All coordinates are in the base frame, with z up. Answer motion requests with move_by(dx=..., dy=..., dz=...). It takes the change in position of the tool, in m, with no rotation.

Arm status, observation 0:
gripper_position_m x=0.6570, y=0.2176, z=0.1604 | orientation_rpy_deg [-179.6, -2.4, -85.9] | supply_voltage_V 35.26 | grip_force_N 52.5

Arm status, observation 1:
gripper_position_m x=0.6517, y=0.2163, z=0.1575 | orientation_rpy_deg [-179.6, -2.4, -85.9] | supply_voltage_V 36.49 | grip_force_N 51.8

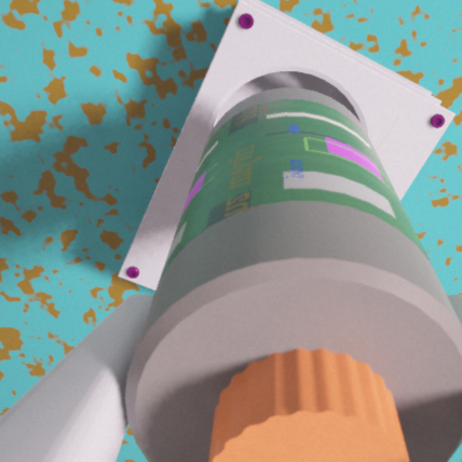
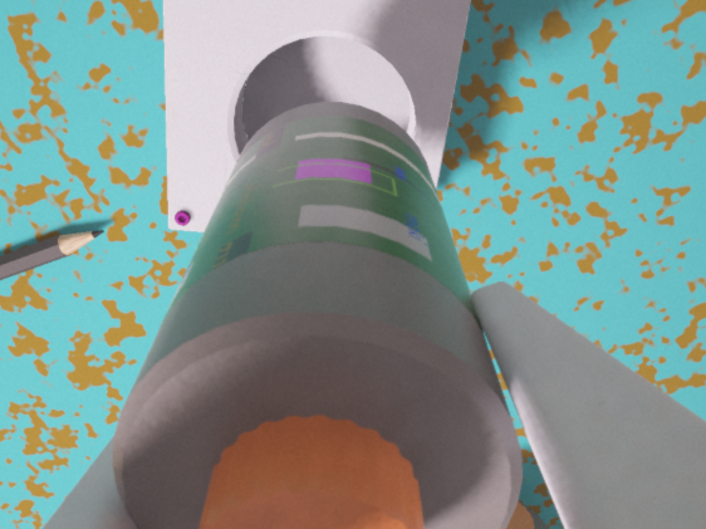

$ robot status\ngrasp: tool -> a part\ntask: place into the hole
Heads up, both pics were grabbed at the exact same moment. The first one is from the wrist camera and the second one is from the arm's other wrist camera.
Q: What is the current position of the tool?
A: x=0.6517, y=0.2163, z=0.1575

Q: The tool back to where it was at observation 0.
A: move_by(dx=0.0053, dy=0.0013, dz=0.0029)
